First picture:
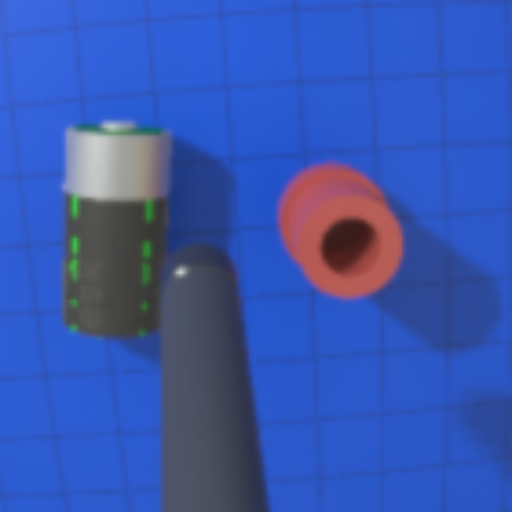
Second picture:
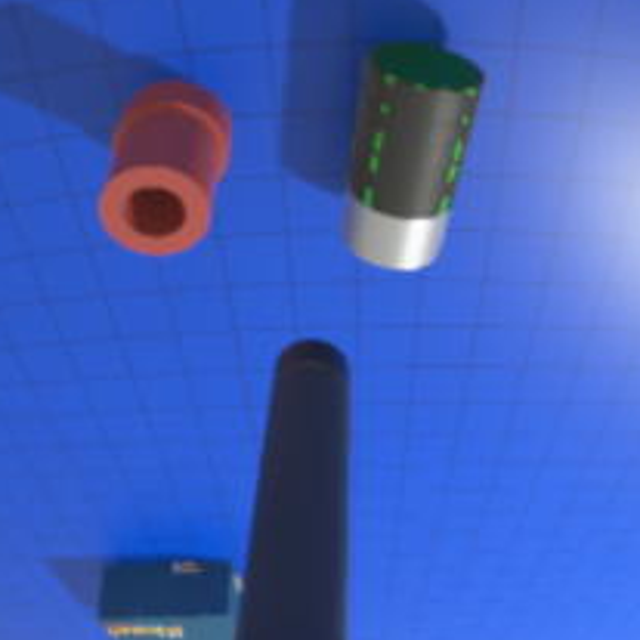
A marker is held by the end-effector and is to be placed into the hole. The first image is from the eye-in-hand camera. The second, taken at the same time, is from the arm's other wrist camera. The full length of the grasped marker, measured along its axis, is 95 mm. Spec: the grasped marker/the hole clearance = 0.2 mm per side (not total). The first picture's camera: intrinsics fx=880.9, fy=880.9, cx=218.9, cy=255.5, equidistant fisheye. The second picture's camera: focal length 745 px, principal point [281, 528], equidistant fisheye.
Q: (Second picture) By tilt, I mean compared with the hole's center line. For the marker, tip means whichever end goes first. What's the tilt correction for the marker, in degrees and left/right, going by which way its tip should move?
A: 5° left
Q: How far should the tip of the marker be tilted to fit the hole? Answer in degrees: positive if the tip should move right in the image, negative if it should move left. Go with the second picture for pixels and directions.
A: -5°
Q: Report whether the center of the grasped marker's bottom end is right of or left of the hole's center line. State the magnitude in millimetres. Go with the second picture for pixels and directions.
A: right, 34 mm
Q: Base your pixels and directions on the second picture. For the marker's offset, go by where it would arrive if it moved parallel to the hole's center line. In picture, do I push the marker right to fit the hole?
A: No
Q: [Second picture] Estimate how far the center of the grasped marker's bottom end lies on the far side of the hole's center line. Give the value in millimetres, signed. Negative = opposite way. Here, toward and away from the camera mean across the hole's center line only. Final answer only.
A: 0
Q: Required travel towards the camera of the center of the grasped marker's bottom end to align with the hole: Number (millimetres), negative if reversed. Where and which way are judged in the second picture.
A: 0
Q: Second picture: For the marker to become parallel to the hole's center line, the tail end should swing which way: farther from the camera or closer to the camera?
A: farther
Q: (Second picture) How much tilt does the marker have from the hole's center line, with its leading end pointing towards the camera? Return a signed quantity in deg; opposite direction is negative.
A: -15
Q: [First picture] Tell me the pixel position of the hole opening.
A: [350, 247]
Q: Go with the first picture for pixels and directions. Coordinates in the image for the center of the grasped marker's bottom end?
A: [199, 273]
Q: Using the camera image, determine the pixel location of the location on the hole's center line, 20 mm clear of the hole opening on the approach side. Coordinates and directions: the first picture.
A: [365, 269]
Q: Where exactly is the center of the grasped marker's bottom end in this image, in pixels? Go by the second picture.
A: [312, 368]
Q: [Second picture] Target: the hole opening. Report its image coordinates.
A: [154, 212]
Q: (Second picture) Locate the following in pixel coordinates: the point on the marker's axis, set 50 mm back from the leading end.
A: [295, 581]
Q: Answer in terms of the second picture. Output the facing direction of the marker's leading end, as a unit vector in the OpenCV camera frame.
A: [0.07, -0.70, 0.71]
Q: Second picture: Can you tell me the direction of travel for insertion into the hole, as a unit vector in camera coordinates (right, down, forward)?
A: [0.02, -0.87, 0.50]
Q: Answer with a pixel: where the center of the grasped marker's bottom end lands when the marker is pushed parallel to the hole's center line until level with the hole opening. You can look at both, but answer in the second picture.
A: [311, 229]
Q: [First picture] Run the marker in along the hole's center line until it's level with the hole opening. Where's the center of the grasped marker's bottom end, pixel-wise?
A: [202, 226]
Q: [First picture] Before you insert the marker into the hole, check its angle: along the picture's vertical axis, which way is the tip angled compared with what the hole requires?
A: Up
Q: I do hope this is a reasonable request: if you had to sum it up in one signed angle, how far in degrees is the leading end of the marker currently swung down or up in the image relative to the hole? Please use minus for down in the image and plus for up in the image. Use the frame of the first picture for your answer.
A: +15°
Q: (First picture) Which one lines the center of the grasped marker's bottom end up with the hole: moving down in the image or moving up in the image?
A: down
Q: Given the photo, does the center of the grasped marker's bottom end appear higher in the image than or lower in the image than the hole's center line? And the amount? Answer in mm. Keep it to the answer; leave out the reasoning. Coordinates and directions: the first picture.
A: higher, 5 mm
